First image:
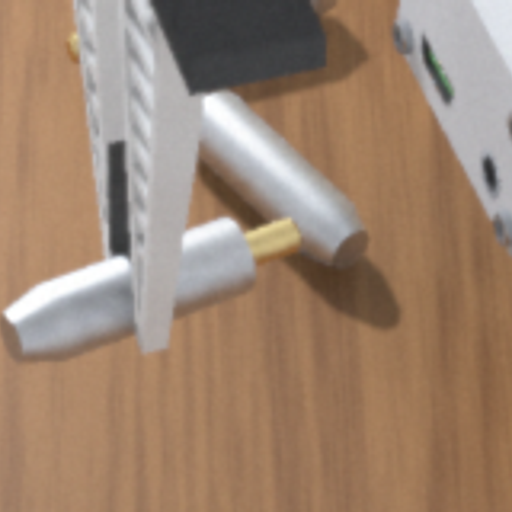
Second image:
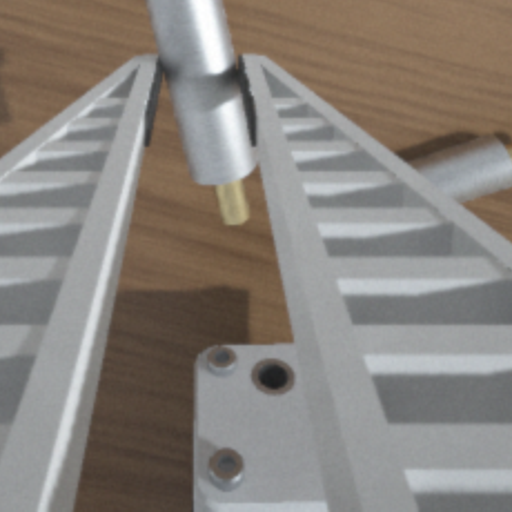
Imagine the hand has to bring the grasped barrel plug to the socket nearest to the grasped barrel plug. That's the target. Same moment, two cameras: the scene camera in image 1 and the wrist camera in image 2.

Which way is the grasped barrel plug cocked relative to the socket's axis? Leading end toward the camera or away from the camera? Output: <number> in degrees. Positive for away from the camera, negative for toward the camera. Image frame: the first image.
+9

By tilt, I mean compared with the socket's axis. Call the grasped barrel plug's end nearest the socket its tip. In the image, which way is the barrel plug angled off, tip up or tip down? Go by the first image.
Tip up

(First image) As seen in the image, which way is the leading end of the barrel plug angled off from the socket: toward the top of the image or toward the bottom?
top

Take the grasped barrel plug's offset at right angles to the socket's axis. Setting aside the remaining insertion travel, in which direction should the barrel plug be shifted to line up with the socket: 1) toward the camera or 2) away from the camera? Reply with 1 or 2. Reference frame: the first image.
2

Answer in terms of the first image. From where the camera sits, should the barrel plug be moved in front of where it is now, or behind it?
behind
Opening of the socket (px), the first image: x=490, y=173
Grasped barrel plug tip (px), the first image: x=295, y=233
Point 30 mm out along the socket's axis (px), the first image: x=315, y=209
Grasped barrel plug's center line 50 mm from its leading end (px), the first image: x=17, y=335
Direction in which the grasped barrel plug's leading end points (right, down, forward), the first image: [0.88, -0.36, 0.29]
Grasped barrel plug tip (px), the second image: x=236, y=219
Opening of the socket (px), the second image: x=273, y=376
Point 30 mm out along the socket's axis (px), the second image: x=272, y=238
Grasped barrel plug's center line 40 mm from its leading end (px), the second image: x=185, y=9
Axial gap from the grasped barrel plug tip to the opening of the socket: 35.9 mm
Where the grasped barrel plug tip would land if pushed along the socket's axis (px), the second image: x=238, y=388
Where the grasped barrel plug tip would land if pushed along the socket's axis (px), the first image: x=507, y=189
